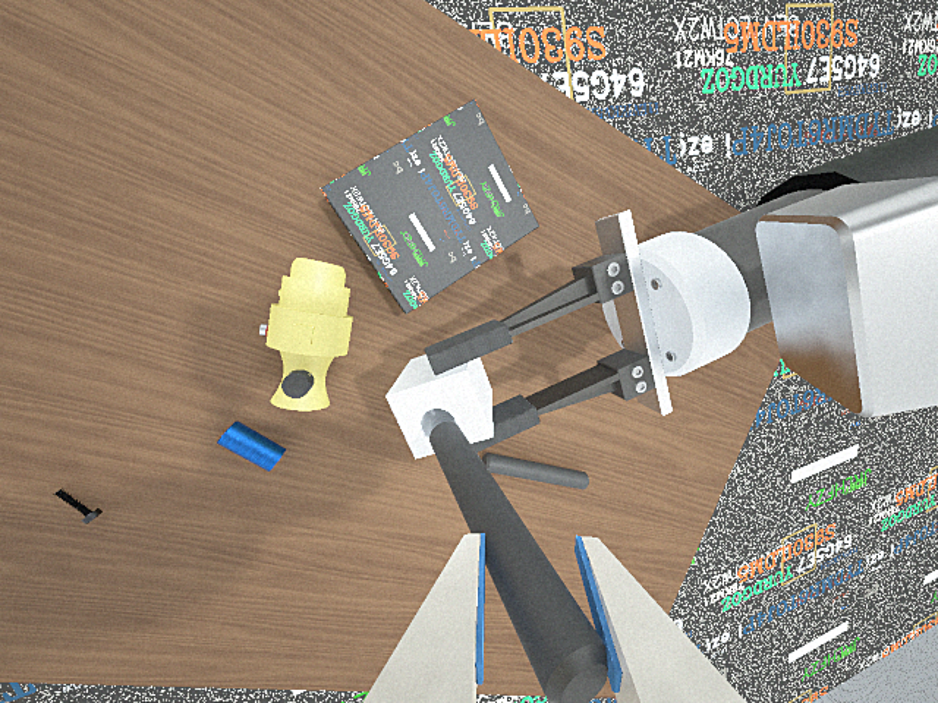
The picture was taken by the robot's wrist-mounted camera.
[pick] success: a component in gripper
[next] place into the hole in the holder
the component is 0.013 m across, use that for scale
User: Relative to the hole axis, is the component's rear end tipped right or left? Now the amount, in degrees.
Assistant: right, 22 degrees

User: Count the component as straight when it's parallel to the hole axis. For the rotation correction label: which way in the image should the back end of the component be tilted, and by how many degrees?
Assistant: Left, 22°

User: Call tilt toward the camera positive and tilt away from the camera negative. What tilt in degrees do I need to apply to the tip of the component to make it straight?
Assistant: +8°

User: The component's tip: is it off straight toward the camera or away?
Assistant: Away, by 8°.

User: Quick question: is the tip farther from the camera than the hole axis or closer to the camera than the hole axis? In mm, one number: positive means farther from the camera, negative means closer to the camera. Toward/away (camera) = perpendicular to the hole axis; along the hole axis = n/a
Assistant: +0.6
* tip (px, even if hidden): (444, 434)
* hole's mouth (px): (438, 424)
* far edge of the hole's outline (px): (434, 439)
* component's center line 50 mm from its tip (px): (496, 528)
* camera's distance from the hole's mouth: 14.0 cm
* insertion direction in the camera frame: [0.06, -0.31, 0.95]
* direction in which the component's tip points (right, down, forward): [-0.34, -0.27, 0.90]
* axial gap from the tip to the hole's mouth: 4.3 mm
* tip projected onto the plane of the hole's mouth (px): (445, 428)
